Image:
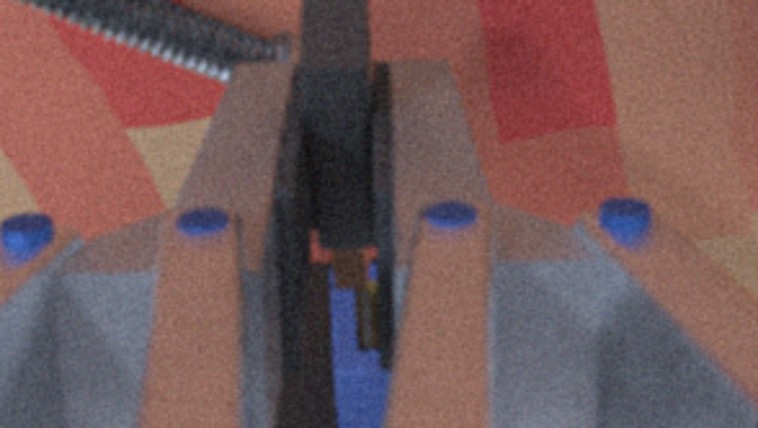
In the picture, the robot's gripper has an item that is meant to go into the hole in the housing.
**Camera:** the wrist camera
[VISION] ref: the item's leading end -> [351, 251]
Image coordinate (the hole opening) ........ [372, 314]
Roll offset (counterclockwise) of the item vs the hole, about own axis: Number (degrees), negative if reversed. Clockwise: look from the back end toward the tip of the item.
-3
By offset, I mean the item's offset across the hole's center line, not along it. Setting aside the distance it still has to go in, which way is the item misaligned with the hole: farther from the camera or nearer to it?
Nearer
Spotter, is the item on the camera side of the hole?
Yes
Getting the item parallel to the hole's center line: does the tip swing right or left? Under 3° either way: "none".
none
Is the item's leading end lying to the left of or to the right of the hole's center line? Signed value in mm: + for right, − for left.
-2
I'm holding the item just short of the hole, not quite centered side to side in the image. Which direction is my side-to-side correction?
Rightward.
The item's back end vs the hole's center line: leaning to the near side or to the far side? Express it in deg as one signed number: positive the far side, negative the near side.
-5
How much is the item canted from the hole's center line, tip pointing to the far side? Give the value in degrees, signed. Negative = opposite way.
5
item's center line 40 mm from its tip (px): [335, 48]
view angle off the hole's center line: 37°
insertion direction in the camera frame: [0.00, 0.73, 0.69]
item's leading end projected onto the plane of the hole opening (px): [356, 331]
